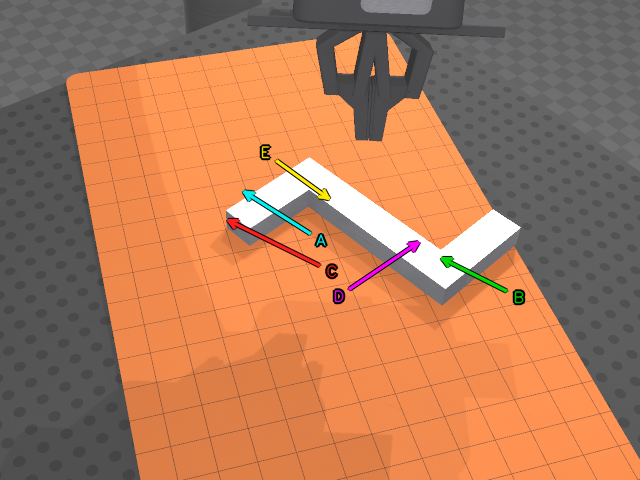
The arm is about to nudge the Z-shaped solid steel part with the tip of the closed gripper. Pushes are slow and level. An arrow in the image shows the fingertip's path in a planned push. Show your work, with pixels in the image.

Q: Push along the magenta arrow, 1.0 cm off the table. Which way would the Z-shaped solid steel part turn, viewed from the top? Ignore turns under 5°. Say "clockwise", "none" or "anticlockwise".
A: Center of mass: (372, 227)
Path: (349, 288) to (417, 242)
Looking along the push, its line passes 2.8 cm right of the center of mass.
Pushing on the right turns it counterclockwise.
Answer: anticlockwise
